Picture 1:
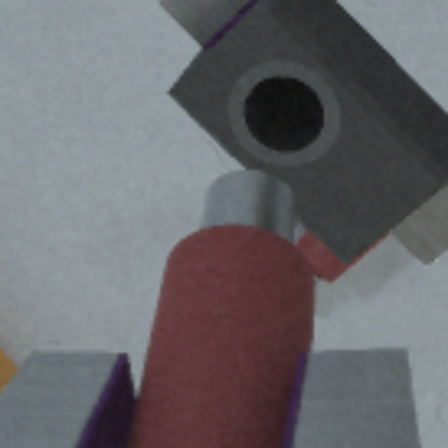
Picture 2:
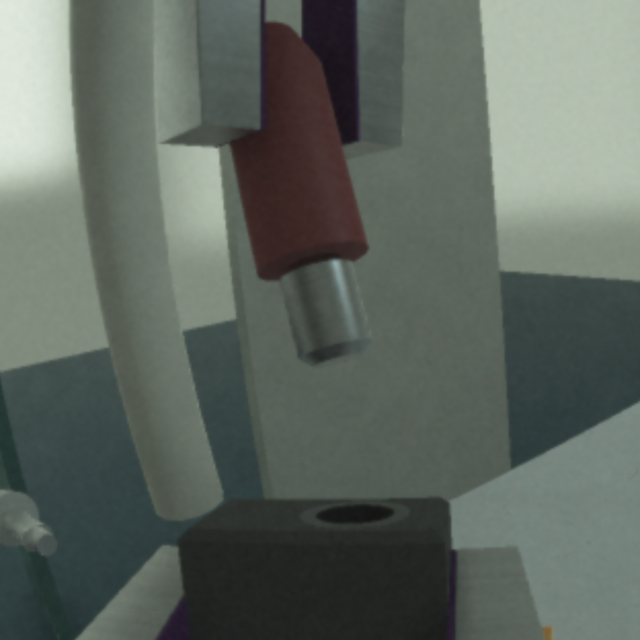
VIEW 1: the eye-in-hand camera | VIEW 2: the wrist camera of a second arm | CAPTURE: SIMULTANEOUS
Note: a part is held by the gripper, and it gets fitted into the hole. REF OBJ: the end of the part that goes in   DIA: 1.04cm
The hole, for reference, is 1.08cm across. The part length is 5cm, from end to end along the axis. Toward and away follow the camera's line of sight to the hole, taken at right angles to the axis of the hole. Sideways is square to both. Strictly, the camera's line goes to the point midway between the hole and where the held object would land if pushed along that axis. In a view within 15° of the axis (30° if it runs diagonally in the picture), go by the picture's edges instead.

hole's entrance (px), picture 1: (283, 114)
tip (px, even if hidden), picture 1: (252, 196)
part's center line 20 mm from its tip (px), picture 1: (234, 322)
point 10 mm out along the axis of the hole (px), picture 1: (269, 144)
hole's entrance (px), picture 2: (355, 514)
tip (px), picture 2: (338, 360)
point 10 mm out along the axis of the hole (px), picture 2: (350, 441)
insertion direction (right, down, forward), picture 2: [0.05, 1.00, -0.05]
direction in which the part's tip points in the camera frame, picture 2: [0.28, 0.95, -0.15]
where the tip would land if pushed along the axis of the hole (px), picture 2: (347, 511)
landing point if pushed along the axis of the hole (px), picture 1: (284, 127)
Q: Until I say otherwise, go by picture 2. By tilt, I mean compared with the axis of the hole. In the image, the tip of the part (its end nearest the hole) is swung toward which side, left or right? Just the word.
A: right
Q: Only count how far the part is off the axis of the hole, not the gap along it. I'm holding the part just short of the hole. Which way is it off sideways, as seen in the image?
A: Left.
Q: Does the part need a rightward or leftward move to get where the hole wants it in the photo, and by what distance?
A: Rightward, 1.0 mm
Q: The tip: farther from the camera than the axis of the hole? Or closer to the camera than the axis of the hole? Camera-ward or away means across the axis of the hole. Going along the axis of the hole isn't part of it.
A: farther
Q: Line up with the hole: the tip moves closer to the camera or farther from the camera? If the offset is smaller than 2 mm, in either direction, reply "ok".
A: ok
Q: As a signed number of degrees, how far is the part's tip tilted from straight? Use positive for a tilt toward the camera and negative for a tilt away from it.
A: +8°
